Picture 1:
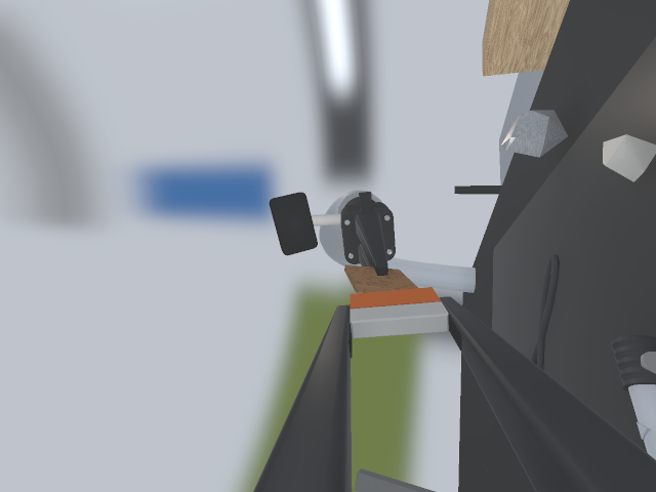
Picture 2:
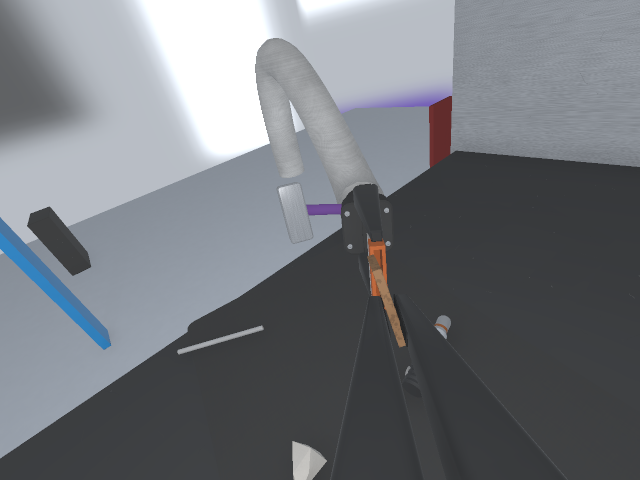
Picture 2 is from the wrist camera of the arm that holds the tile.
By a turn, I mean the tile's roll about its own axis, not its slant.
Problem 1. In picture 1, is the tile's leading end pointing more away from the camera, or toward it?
Toward
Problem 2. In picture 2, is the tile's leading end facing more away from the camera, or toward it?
Away
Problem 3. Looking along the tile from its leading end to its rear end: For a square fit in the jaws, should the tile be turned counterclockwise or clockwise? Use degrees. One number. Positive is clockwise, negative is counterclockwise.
-15
